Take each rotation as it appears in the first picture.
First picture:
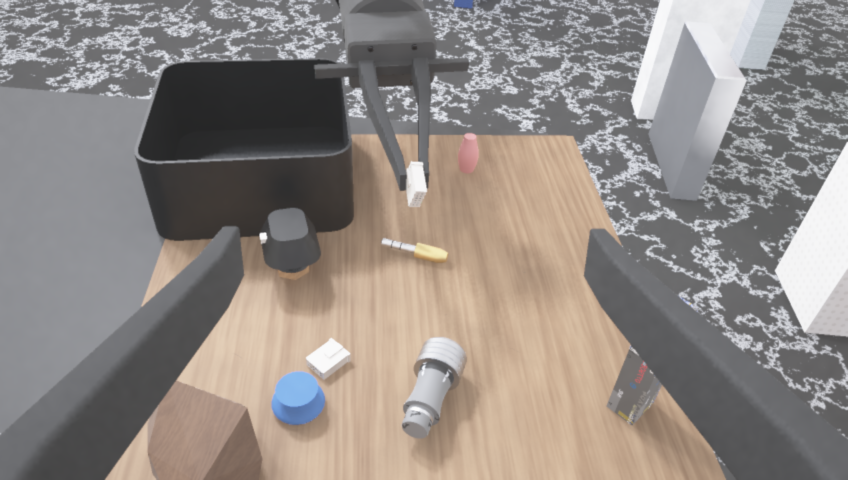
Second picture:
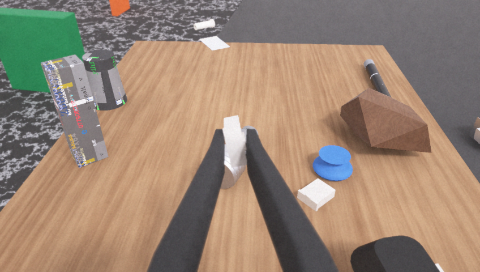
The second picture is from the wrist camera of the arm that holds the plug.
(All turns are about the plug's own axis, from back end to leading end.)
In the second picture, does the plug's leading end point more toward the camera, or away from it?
Away
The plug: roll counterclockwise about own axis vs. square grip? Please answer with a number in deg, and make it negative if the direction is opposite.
-12
